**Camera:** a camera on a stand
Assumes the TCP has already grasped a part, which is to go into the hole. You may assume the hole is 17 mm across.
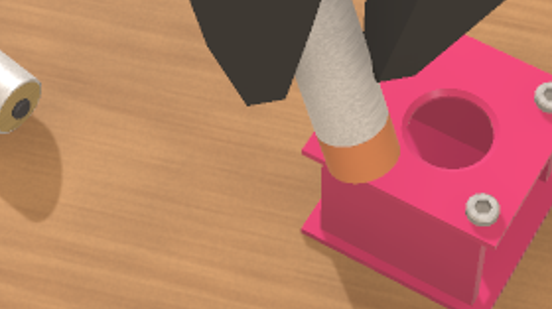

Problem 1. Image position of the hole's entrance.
(450, 129)
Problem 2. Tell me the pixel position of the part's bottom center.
(363, 157)
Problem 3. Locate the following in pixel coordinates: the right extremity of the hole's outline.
(494, 133)
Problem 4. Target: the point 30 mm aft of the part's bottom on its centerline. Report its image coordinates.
(324, 42)
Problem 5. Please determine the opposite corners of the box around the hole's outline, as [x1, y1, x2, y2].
[407, 93, 494, 166]
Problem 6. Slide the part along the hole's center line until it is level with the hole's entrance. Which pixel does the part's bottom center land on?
(362, 182)
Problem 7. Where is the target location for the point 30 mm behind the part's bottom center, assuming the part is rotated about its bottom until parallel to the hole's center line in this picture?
(368, 69)
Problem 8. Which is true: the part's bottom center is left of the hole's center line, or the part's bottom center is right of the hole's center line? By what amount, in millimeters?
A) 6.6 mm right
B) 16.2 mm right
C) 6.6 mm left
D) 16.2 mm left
D
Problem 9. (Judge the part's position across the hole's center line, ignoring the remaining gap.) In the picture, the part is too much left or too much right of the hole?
Too much left
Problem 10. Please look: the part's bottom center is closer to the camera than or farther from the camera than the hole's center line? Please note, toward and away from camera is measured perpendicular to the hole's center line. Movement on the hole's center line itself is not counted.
closer
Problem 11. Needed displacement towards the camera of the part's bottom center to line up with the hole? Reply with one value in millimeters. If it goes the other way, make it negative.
-14.0
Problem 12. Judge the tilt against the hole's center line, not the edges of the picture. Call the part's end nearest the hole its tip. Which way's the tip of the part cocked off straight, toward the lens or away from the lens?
Toward
